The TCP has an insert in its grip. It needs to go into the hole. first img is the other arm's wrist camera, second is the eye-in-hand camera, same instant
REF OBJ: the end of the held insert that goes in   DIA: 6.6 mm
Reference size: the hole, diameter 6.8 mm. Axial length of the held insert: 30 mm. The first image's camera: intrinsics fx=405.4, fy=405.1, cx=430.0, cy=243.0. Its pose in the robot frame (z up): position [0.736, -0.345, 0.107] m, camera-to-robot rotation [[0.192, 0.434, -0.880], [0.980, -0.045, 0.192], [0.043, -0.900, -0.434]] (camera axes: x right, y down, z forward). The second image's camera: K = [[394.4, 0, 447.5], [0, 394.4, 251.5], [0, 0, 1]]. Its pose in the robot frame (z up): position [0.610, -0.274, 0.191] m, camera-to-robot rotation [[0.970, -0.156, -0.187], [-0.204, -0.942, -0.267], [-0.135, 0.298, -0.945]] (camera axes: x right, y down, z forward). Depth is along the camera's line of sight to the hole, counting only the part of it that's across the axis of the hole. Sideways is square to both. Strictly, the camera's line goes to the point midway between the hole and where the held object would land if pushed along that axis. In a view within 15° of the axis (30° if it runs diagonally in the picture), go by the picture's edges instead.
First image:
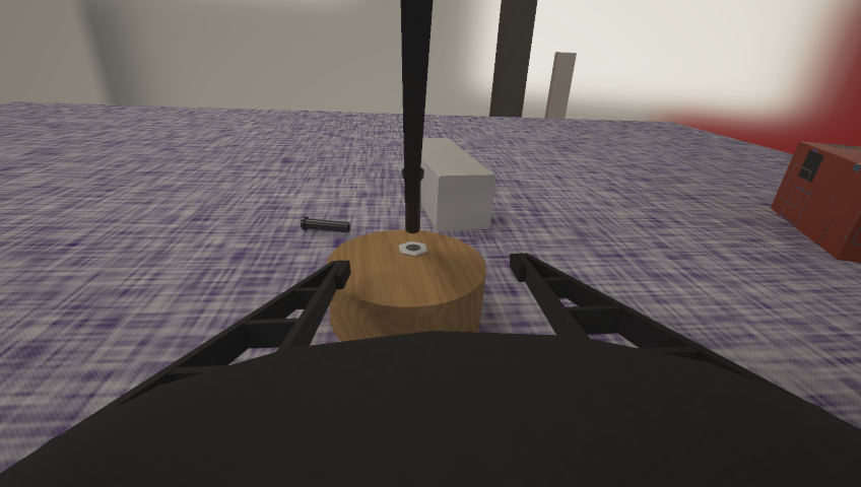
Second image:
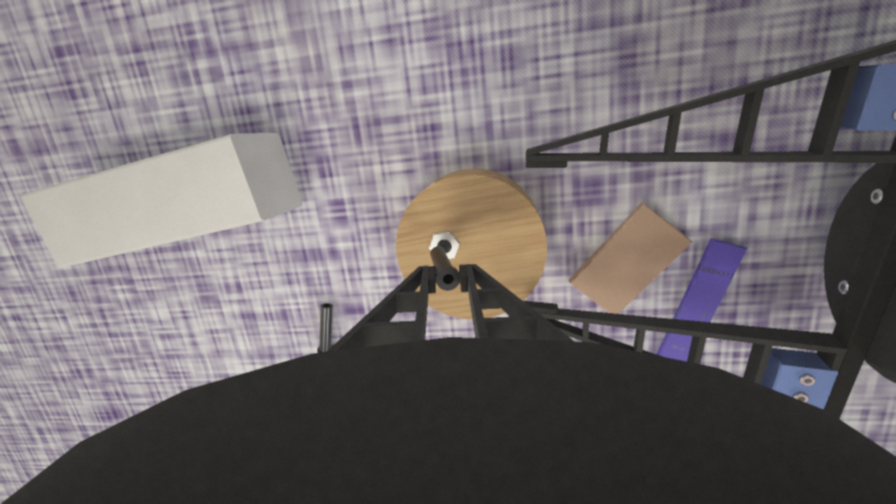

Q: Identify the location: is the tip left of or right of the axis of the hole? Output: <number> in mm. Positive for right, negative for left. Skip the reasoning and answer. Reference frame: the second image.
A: -1
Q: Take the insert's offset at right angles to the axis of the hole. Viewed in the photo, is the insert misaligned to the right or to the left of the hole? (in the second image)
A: Left
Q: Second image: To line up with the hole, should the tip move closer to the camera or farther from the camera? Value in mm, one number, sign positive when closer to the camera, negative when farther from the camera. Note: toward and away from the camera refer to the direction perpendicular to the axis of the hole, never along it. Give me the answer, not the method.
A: 1
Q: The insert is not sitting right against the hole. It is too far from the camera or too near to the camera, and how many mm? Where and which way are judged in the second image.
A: Too far from the camera, by 1 mm.
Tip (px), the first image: (412, 228)
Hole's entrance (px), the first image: (413, 247)
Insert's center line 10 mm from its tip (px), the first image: (412, 210)
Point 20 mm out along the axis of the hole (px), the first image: (414, 205)
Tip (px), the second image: (437, 253)
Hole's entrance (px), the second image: (444, 246)
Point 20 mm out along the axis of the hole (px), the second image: (436, 261)
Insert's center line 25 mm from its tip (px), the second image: (446, 274)
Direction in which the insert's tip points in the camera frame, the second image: [-0.15, -0.30, 0.94]
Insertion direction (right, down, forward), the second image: [0.13, -0.30, 0.95]
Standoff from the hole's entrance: 8 mm
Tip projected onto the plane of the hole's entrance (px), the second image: (440, 247)
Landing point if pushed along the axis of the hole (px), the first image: (412, 245)
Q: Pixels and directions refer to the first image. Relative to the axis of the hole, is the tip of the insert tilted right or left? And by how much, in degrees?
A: Right, 1°
